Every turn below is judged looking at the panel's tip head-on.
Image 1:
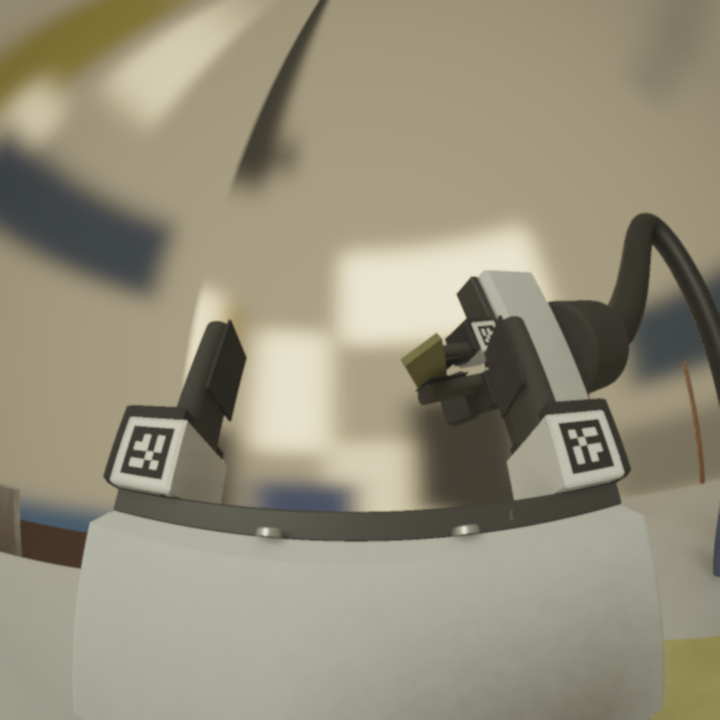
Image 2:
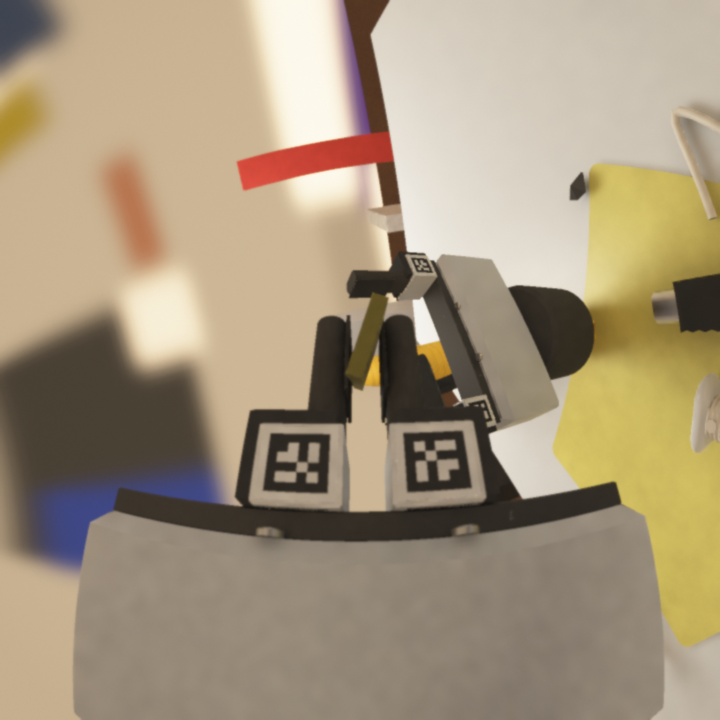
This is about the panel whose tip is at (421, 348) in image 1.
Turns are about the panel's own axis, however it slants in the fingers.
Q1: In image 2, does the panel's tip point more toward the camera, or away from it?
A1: Away

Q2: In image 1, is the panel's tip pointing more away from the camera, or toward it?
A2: Toward

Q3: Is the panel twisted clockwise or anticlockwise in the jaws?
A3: Anticlockwise
